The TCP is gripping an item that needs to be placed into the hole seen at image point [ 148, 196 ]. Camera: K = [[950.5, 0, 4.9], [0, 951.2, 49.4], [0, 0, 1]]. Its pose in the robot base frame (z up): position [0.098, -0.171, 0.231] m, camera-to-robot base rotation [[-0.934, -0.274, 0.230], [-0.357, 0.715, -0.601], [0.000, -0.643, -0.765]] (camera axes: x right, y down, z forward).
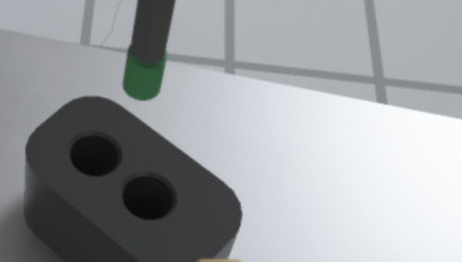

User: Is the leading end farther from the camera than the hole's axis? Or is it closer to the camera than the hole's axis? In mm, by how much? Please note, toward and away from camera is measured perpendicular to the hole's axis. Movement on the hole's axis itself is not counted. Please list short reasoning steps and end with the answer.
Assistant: Leading end at (141, 88), hole at (148, 196)
Gap along the axis ≈ 45.4 mm
Pushed straight in, it lands at (120, 202)
Its miss has a component of 12.2 px closer to the camera
Scale that way ≈ 3.49 px/mm
Offset = 12.2 / 3.49 = 3.5 mm
So: 3.5 mm closer

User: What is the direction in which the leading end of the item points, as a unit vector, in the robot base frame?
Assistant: [0.00, 0.00, -1.00]

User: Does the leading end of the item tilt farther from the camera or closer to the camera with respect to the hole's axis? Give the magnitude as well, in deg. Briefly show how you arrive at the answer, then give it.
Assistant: Leading end at (141, 88)
20 mm back along its center line: (152, 24)
If it were straight, that would be at (152, 24)
The difference has a component of 0.0 px farther from the camera
At about 3.87 px/mm, that's 0.0 / 3.87 = 0.0 mm
Its top leans asin(0.0 / 20) = 0° that way
So: 0°

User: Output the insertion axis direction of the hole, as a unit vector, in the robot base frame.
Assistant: [0.00, 0.00, -1.00]

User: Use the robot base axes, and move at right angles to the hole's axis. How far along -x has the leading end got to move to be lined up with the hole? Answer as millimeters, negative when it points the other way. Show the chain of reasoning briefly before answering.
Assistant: Move right ≈ 6.2 mm, along [-0.99, -0.11, 0.00]
Move farther from the camera ≈ 3.5 mm, along [0.11, -0.99, 0.00]
x: 6.2 × -0.99 + 3.5 × 0.11 = -5.8 mm
So: 5.8

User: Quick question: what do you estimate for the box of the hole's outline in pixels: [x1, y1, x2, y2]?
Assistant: [122, 174, 173, 218]

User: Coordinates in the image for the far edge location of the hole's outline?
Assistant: (151, 174)

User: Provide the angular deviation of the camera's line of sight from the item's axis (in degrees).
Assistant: 38

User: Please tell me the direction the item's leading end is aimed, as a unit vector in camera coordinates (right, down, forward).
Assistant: [0.00, 0.64, 0.77]

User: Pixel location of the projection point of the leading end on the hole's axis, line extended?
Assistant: (173, 81)
